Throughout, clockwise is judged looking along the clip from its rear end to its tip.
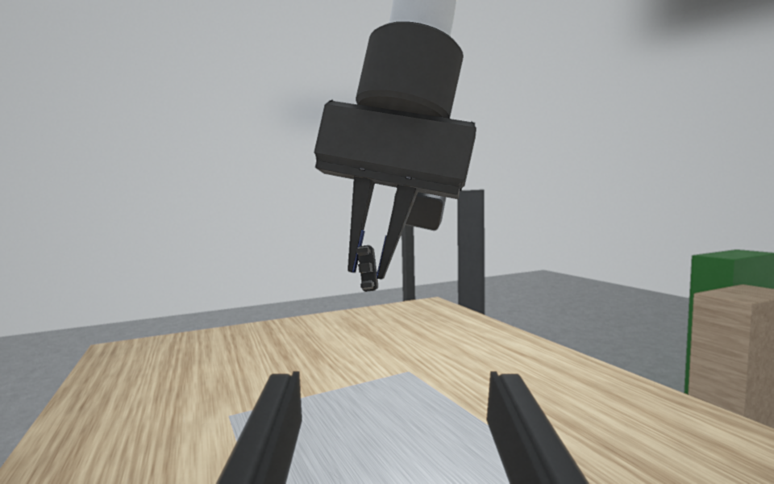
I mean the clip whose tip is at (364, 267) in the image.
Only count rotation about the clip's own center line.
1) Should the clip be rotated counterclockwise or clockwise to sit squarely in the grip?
Counterclockwise

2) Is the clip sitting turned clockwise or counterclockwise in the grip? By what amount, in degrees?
Clockwise, 20°
